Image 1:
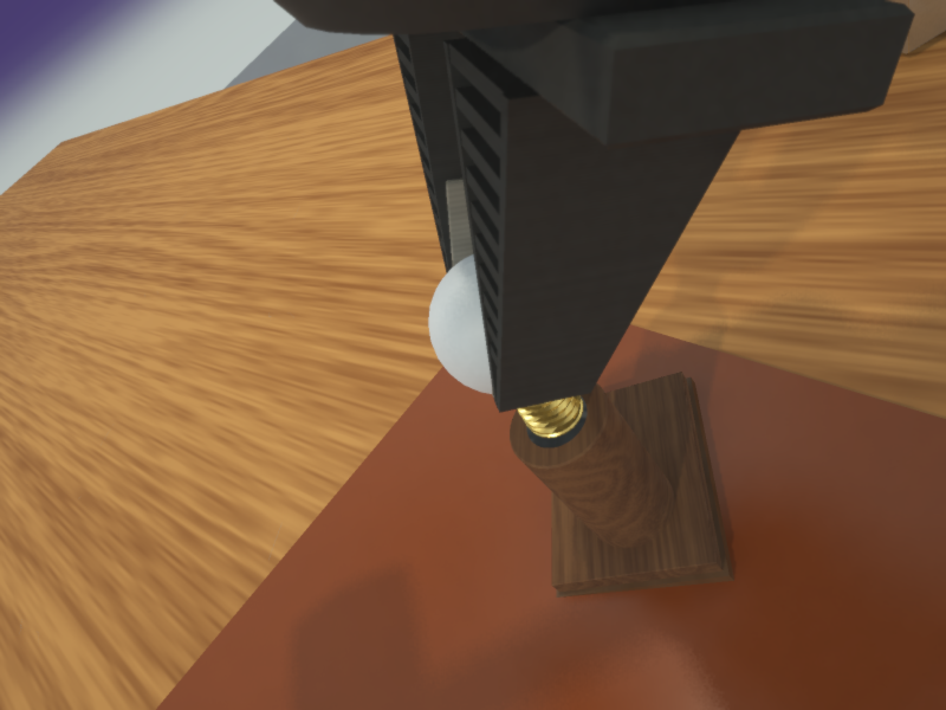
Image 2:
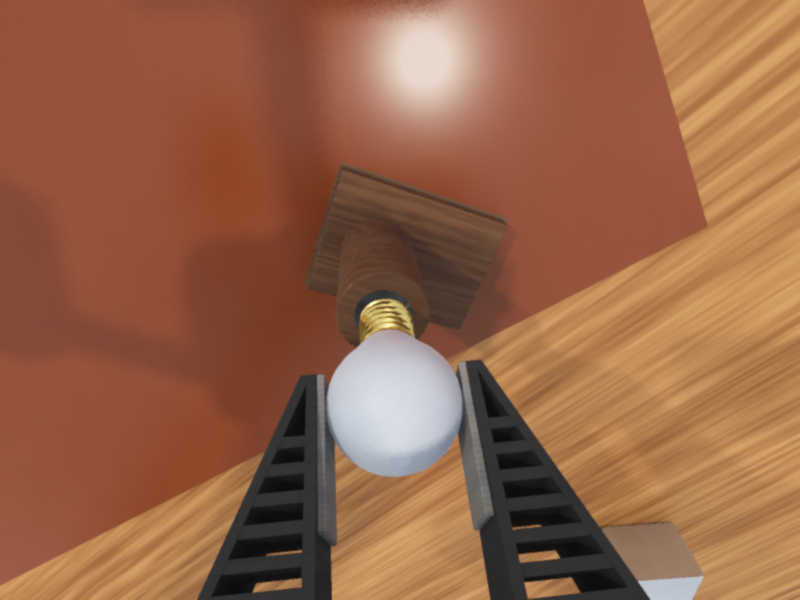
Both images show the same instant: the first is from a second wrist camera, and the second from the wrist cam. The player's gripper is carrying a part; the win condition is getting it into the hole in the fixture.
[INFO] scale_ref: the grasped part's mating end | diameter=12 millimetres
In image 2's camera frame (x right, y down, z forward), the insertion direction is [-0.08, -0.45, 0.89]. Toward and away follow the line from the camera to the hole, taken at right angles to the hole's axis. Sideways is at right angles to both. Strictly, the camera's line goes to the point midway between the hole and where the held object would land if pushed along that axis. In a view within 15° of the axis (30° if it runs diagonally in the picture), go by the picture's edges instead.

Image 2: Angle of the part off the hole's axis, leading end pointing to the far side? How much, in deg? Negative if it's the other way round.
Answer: -7
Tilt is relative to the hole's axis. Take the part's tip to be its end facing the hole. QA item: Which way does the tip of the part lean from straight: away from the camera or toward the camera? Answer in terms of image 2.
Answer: The tip leans 7° toward the camera.
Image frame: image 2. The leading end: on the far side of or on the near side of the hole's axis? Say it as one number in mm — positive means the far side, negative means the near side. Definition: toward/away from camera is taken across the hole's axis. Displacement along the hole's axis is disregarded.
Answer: +0.4
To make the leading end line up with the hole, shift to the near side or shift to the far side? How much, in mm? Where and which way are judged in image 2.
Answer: near side, 0.4 mm
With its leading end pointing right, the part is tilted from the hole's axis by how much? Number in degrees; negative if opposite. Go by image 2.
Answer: 0
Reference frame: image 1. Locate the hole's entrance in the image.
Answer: (556, 418)
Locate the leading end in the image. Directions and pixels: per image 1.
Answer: (555, 414)
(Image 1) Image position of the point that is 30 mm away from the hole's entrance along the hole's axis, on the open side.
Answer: (476, 325)
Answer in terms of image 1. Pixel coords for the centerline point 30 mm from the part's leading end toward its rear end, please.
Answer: (492, 308)
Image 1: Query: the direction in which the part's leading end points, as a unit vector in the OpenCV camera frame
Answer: [0.43, 0.65, 0.63]
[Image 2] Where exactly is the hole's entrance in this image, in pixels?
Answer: (383, 316)
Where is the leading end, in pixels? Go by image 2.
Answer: (385, 319)
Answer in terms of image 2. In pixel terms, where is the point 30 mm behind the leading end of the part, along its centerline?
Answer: (396, 418)
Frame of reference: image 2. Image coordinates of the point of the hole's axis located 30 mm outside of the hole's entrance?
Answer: (391, 399)
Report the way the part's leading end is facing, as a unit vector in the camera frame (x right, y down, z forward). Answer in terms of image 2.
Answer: [-0.09, -0.55, 0.83]
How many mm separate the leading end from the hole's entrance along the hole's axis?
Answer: 0.7 mm
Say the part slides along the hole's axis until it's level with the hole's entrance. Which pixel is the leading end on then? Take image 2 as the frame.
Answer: (385, 317)
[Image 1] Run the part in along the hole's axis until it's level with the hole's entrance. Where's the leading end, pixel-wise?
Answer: (557, 416)
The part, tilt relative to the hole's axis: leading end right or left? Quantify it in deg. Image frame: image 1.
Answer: left, 7°
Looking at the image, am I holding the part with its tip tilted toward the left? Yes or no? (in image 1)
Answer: Yes
